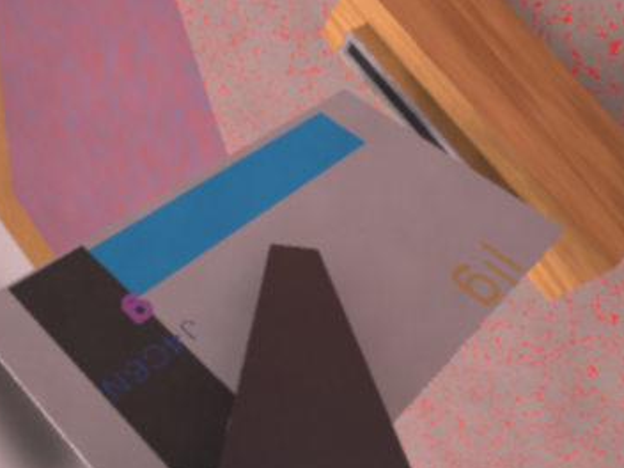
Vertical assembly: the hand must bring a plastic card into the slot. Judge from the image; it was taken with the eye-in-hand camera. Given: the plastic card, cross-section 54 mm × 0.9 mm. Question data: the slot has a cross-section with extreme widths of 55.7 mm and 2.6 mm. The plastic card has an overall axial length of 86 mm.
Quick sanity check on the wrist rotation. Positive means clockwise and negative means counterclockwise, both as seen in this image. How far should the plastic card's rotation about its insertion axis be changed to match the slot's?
18°

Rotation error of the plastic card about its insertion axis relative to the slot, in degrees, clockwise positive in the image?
-18
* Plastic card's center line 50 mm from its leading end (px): (272, 290)

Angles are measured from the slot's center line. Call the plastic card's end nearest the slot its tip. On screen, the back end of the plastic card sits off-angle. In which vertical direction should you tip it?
Up

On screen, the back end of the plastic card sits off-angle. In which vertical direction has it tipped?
Down

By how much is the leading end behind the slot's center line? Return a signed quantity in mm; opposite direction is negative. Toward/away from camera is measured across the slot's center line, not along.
-4
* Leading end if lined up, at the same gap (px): (424, 148)
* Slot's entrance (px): (430, 144)
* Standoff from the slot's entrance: 2 mm
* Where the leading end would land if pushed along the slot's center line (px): (452, 150)
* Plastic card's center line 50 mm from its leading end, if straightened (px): (264, 270)
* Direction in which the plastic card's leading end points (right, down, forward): [0.69, -0.54, 0.49]
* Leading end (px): (445, 154)

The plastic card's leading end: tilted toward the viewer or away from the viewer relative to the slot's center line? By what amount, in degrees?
Toward, 2°

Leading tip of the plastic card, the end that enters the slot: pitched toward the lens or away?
Toward the lens
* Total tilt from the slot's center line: 4°
